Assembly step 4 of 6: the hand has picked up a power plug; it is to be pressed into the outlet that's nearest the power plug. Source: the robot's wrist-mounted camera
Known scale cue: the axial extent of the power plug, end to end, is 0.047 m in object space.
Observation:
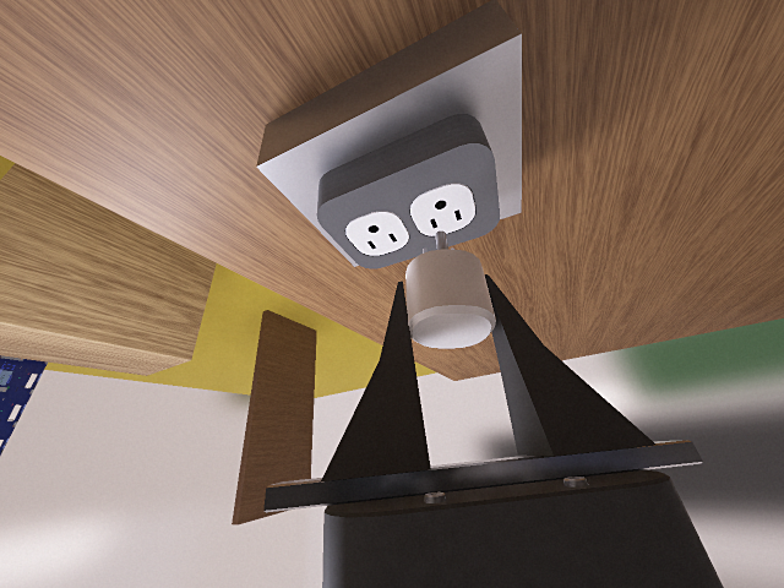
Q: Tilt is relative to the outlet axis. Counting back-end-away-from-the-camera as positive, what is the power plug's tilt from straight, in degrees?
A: -10 degrees

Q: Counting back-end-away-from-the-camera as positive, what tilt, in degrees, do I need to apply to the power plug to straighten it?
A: 10 degrees

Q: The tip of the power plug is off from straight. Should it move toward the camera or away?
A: toward

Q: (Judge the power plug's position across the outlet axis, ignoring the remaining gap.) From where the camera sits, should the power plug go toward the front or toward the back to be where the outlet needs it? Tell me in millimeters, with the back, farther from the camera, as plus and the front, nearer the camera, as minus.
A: +2.1 mm

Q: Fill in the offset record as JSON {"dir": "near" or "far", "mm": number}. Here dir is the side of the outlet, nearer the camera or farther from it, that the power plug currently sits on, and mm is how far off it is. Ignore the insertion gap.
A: {"dir": "near", "mm": 2.1}

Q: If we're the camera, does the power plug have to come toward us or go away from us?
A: away from us

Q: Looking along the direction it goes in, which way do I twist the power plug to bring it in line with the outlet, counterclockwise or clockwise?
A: Twist it 21° counterclockwise.

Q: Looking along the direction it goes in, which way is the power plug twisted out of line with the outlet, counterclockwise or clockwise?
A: It's twisted 21° clockwise out of line.

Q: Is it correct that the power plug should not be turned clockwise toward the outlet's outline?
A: Yes

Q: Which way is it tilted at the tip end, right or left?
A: right

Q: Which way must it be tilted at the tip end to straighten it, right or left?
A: left

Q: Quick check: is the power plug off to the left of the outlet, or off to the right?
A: It's off to the left.

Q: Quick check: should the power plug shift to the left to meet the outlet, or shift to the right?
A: It should shift to the right.
